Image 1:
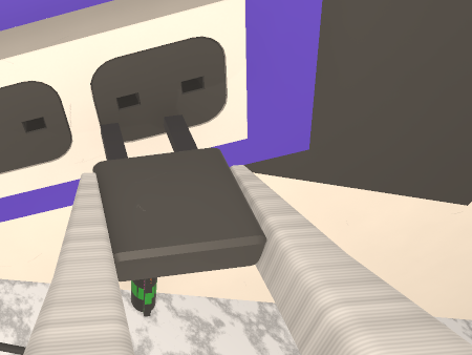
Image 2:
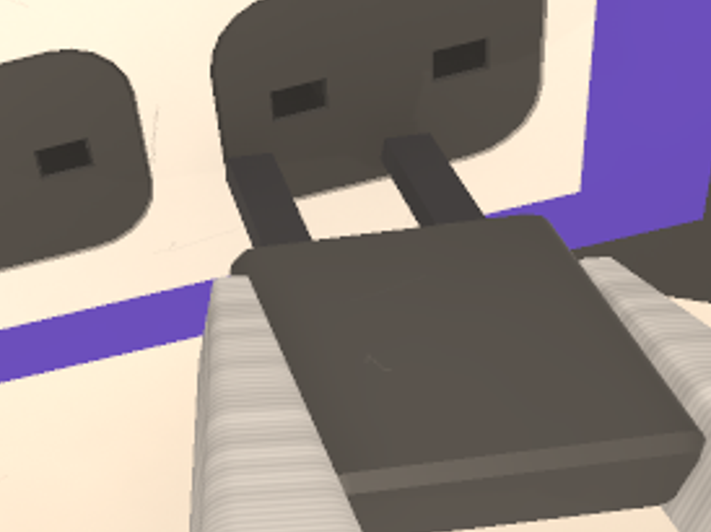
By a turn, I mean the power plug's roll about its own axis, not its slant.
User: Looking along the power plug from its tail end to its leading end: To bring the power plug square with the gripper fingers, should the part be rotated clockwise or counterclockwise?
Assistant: clockwise
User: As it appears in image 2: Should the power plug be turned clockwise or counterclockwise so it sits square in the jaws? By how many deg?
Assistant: 6° clockwise
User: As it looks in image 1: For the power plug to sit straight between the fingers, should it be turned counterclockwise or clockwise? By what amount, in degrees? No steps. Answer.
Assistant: 6° clockwise
